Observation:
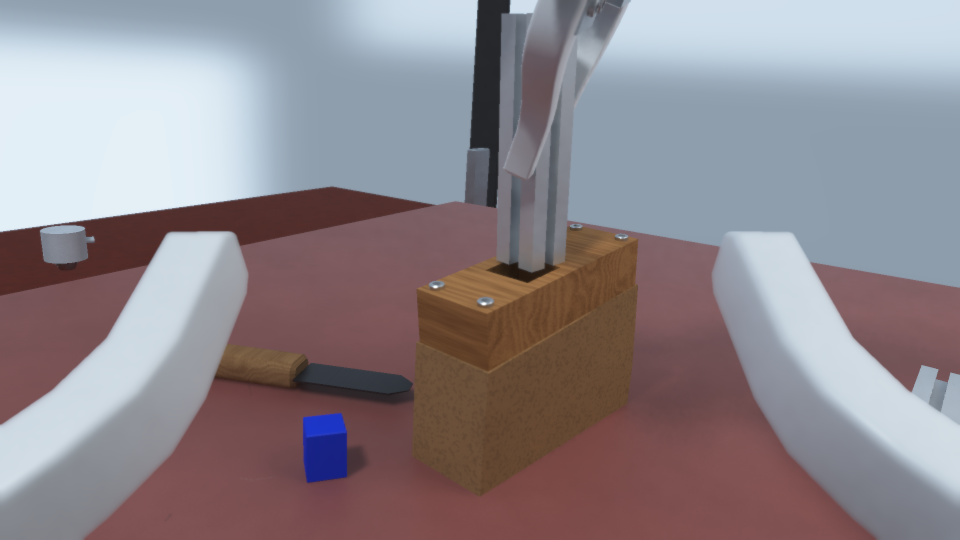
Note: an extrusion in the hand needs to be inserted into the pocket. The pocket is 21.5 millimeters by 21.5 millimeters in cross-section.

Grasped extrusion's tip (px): [530, 260]
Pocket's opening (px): [522, 268]
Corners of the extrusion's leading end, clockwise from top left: [496, 260], [529, 250], [564, 261], [531, 272]
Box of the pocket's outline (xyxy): [485, 256, 560, 283]
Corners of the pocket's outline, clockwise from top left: [485, 270], [518, 256], [560, 267], [527, 283]
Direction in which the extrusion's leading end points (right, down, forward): [-0.01, 0.94, 0.34]
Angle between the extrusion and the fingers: 23°

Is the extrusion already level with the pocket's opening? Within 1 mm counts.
Yes
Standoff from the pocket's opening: 1 mm
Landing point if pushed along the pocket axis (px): [530, 262]
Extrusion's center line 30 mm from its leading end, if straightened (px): [531, 190]

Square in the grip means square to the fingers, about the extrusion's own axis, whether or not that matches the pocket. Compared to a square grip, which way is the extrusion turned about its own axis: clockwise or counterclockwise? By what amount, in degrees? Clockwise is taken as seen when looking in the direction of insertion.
Clockwise, 24°

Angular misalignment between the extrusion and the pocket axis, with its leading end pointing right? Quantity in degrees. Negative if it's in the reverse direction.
-2

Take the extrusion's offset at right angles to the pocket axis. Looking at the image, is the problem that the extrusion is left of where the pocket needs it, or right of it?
It's right of it.

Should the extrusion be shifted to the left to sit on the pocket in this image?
Yes

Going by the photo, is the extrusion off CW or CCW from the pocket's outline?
It's off 5° CW.

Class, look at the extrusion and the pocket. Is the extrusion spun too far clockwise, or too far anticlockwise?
clockwise

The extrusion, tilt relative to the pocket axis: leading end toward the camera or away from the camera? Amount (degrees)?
Toward, 2°

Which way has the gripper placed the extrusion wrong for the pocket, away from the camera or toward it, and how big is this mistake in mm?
Away from the camera, 8 mm.

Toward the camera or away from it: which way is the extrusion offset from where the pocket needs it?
Away
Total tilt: 2°
